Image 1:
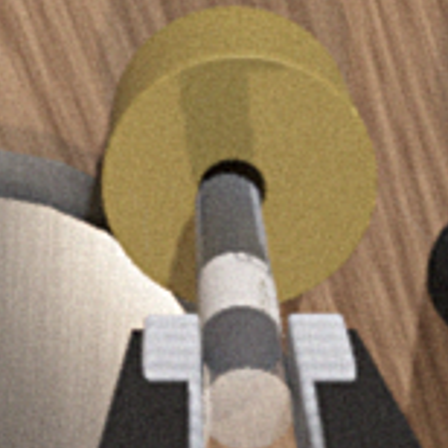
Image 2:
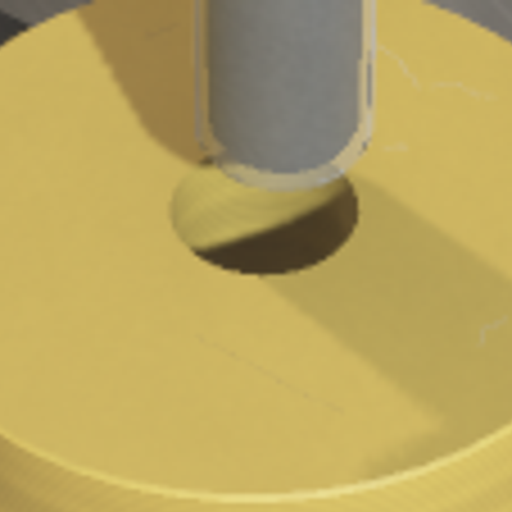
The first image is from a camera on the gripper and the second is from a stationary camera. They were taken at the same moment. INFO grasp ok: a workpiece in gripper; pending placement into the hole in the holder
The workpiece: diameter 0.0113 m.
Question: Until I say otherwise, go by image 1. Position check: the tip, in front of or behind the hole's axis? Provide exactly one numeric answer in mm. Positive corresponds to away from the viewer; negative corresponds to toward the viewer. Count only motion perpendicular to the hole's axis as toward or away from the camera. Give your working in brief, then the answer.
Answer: Image 1: tip at [226, 202], hole at [232, 190]
Image 2: tip at [283, 136], hole at [264, 209]
Let g be the gap along the axis, d the offset away from image 1's camera, and s the offset to the right in image 1
s ≈ -1.2 mm
In image 1 it looks 1.9 mm out along the axis: 0.42 g + 0.91 d + 0.01 s = 1.9
In image 2 it looks 4.5 mm out along the axis: 0.74 g + 0.5 d - 0.45 s = 4.5
Solving: g = 5.7 mm, d = -0.5 mm
=> -0.5

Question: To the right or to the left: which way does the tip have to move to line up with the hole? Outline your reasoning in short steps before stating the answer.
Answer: Tip at [226, 202], hole at [232, 190]
Gap along the axis ≈ 5.7 mm
Pushed straight in, it lands at [225, 188]
Its miss has a component of 6.7 px to the left
Scale that way ≈ 5.72 px/mm
Offset = 6.7 / 5.72 = 1.2 mm
=> right

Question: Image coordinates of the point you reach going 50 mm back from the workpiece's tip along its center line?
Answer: [243, 373]

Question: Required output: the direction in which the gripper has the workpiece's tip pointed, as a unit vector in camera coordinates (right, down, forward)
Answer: [0.00, -0.27, 0.96]

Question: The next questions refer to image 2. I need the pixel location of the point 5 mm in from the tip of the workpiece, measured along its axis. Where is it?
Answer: [284, 74]

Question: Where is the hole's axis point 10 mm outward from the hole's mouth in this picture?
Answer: [264, 88]

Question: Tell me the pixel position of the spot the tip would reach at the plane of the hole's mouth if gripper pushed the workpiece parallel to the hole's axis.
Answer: [283, 204]

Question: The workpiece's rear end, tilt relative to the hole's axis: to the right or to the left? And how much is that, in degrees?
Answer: 0°
